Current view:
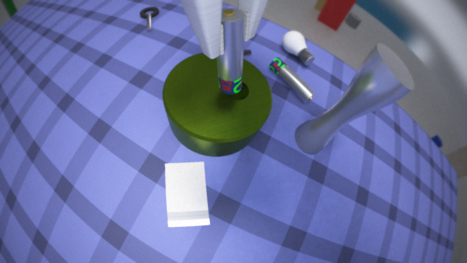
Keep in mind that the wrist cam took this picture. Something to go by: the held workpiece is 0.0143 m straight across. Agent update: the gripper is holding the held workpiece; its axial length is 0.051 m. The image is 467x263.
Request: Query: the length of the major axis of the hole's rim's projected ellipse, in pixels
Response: 25
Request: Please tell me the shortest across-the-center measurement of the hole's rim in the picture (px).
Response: 20
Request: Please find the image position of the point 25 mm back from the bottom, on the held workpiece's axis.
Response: (229, 55)
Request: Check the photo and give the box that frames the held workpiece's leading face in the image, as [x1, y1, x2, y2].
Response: [219, 77, 241, 94]
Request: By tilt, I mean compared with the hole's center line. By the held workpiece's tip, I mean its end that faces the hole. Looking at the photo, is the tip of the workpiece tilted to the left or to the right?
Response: To the right.
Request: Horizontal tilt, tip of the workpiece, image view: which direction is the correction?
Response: Left
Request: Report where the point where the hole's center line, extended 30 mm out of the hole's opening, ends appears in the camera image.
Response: (246, 58)
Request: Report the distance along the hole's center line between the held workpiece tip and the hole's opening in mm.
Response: 7.3 mm
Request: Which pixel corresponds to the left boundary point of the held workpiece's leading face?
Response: (219, 84)
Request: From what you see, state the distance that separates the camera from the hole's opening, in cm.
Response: 12.9 cm
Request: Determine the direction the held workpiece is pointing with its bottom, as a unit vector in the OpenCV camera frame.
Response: [0.02, 0.45, 0.89]
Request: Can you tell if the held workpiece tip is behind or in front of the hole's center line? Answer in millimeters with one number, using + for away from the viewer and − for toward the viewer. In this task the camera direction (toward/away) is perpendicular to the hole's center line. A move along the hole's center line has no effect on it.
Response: -4.2
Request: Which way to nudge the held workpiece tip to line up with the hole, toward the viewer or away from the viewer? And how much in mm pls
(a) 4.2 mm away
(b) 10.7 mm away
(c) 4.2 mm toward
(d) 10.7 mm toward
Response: a
